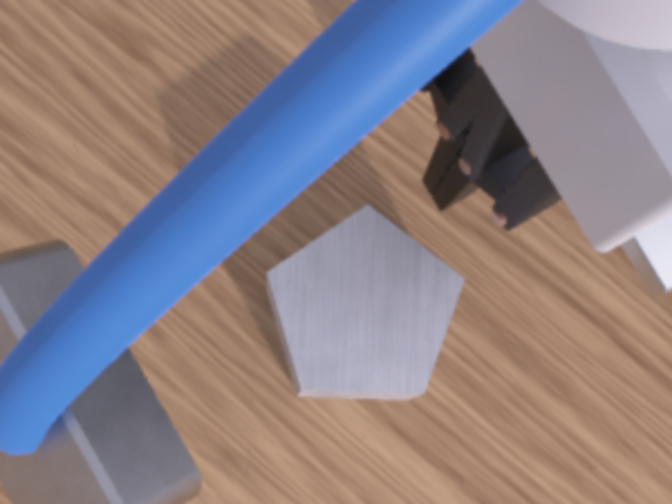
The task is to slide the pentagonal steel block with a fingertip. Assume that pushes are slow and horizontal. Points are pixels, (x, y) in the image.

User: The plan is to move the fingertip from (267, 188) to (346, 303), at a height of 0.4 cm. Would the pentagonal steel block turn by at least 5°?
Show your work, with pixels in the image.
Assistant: In the image, it goes mostly down.
The center of mass is at (359, 315). Projected to the push's height, it's at (355, 321).
The push's line passes through the center of mass.
Pushing down, through the center of mass, slides it with almost no turn.
Answer: No
